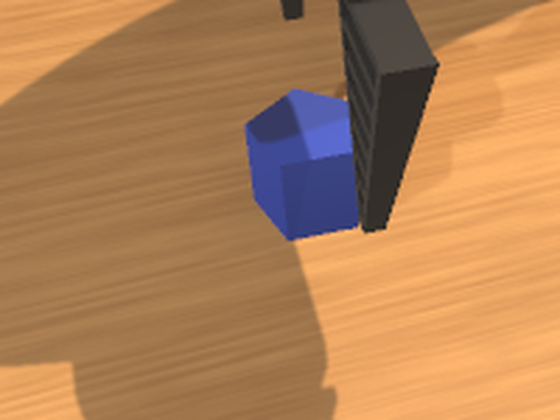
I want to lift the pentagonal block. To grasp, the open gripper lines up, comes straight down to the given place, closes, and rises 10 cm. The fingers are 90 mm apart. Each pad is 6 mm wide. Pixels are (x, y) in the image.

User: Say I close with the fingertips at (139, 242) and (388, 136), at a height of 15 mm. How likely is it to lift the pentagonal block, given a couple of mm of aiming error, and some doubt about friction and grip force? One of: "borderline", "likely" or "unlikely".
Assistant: likely
